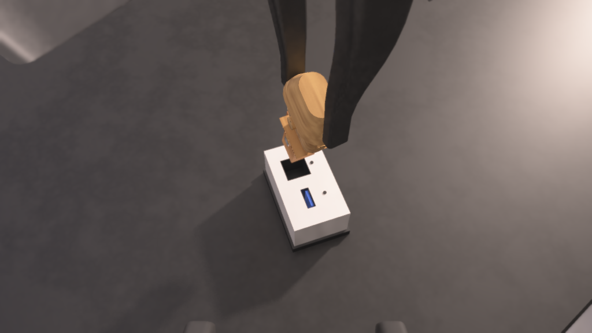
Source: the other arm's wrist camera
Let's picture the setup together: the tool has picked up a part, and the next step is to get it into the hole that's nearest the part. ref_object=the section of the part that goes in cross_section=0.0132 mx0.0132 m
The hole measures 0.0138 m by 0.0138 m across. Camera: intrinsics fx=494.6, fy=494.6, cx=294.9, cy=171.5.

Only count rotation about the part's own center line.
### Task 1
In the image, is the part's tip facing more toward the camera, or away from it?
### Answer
Away
